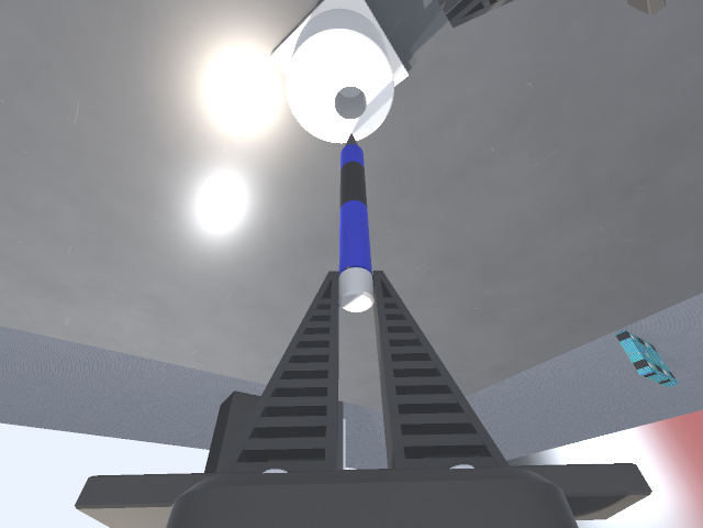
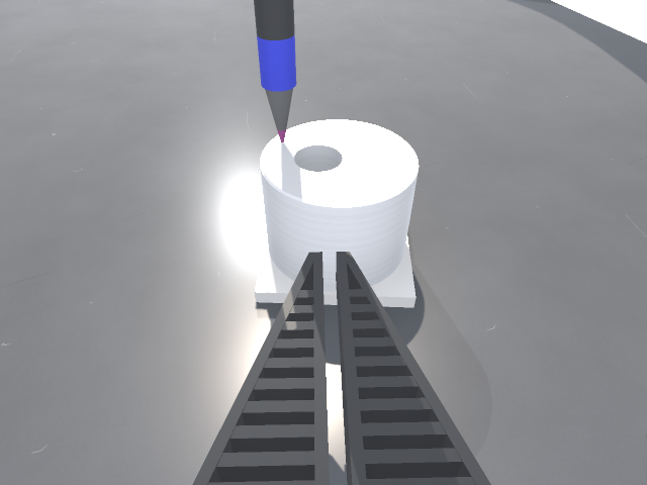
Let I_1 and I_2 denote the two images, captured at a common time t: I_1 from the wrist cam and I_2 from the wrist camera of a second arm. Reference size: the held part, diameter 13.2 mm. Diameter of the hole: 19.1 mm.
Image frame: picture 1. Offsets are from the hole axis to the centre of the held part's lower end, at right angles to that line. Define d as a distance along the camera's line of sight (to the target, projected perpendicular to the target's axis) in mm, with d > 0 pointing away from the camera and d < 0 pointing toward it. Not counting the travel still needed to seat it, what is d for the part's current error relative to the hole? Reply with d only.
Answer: 18.9

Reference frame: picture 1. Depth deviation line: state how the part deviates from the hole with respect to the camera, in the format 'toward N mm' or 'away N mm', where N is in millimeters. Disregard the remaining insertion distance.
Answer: away 18.9 mm
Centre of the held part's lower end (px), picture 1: (351, 134)
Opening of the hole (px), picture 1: (350, 103)
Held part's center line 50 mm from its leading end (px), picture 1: (352, 180)
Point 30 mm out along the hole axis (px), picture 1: (351, 127)
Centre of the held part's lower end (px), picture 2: (282, 141)
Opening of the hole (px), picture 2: (318, 157)
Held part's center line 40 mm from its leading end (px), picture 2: (276, 41)
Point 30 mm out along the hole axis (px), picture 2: (318, 83)
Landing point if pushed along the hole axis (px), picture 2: (282, 142)
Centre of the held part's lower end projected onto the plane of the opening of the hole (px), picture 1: (351, 134)

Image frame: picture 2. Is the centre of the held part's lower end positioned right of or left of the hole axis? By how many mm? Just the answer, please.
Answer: Left, 14.1 mm
